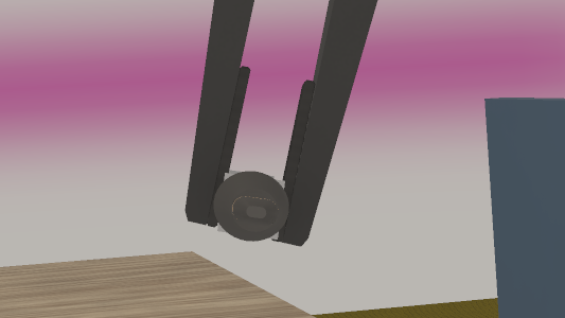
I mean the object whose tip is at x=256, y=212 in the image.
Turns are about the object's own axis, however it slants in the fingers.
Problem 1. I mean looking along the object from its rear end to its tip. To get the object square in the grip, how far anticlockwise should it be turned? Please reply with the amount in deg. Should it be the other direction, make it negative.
5
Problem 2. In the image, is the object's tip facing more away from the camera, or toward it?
toward
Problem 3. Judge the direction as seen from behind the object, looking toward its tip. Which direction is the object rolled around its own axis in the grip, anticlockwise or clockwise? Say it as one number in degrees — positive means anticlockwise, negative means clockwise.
-5
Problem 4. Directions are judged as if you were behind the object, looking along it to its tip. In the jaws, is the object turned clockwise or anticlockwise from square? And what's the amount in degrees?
5° clockwise
